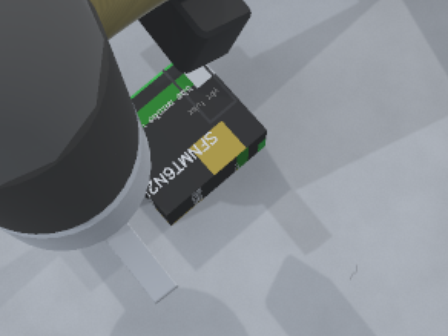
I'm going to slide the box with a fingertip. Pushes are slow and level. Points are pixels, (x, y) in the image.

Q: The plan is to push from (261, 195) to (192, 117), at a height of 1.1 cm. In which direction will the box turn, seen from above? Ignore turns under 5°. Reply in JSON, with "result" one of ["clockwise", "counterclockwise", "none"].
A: {"result": "counterclockwise"}
